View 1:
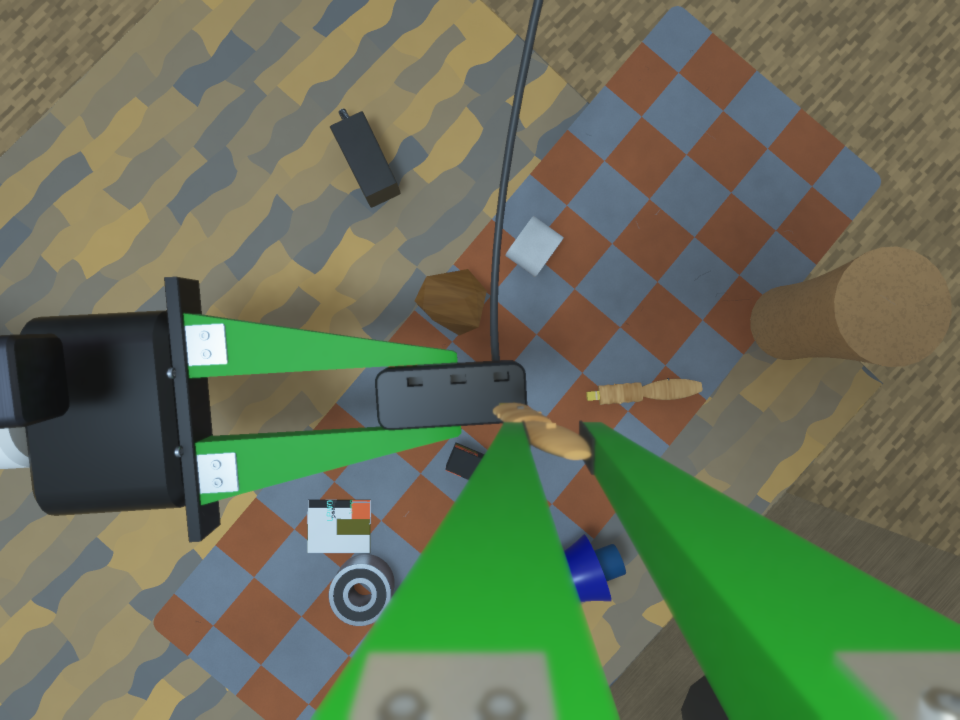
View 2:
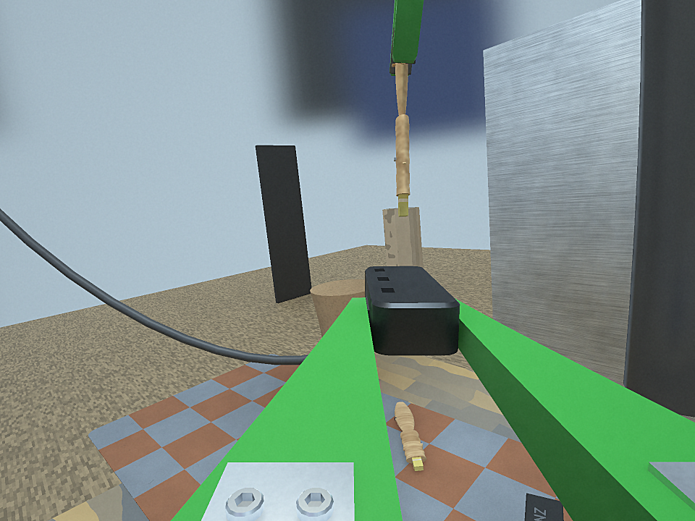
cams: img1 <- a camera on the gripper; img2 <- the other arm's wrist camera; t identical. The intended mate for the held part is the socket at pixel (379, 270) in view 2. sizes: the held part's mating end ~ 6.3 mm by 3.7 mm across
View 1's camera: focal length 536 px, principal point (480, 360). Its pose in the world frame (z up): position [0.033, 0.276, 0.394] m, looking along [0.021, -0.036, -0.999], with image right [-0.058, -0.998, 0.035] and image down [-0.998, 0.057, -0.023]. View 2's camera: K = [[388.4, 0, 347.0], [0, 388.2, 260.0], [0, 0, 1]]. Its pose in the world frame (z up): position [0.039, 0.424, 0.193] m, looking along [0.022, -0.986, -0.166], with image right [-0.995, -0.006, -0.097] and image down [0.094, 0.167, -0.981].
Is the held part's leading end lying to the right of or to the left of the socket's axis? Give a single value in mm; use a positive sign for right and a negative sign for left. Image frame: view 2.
9.9

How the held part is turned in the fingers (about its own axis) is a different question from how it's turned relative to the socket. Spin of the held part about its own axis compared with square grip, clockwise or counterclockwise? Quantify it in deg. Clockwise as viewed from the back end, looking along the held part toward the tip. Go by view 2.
0 deg

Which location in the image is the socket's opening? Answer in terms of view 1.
(501, 376)

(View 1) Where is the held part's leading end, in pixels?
(507, 407)

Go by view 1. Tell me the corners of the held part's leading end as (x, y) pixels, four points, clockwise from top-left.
(499, 403), (514, 402), (514, 411), (499, 412)

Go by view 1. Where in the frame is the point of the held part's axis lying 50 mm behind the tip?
(539, 429)

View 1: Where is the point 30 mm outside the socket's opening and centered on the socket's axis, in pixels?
(508, 384)

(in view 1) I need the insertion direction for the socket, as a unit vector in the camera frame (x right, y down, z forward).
[-0.05, -0.07, 1.00]

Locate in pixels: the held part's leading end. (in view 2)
(403, 216)

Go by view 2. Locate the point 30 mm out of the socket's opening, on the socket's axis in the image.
(380, 200)

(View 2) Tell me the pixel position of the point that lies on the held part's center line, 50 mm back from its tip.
(401, 95)

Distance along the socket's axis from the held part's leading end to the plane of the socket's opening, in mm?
23.3 mm

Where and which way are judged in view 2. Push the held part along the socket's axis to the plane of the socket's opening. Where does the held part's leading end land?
(402, 270)

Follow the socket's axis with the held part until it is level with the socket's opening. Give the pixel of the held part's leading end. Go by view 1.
(501, 399)

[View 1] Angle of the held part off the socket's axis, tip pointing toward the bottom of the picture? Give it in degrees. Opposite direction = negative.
1
